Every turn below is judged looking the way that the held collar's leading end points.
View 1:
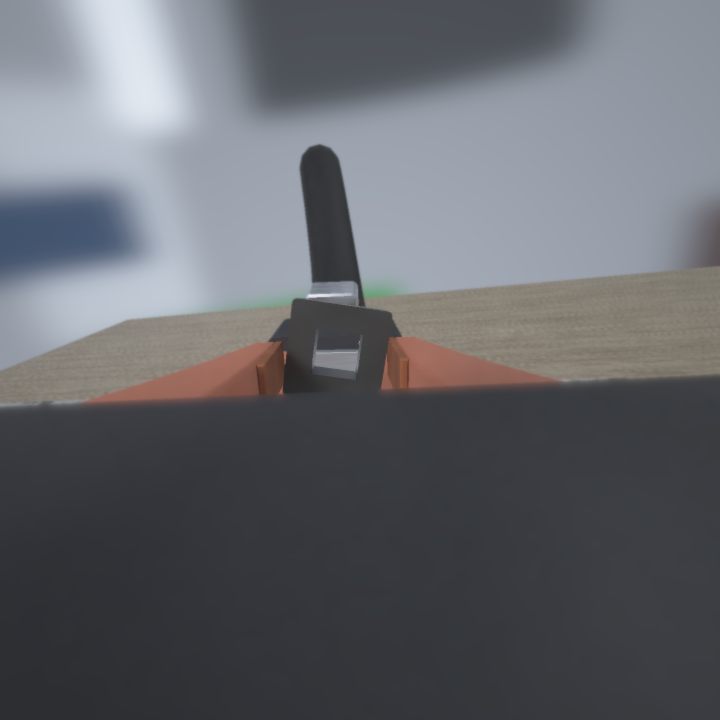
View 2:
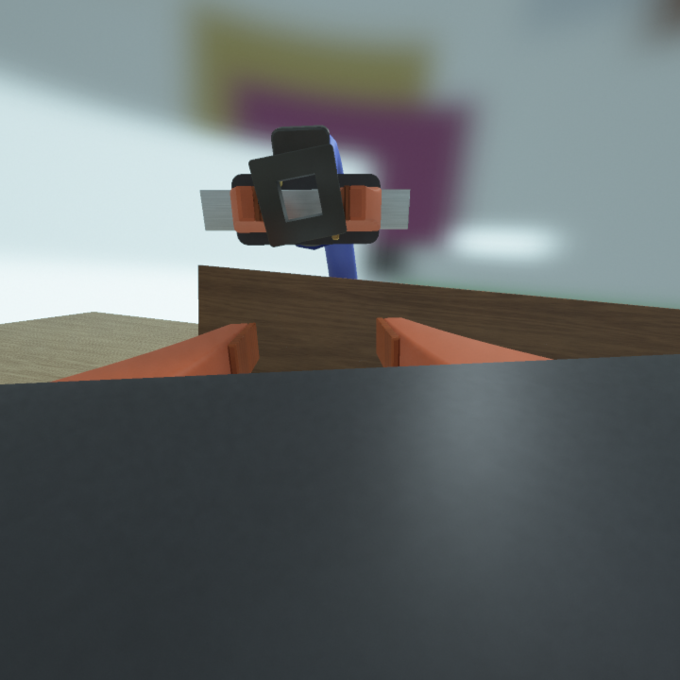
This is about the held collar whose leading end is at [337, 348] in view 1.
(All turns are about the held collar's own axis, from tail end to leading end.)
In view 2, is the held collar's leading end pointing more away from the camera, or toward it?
toward
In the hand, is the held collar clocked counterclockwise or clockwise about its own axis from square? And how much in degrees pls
10.2 deg clockwise
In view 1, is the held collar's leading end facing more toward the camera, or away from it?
away
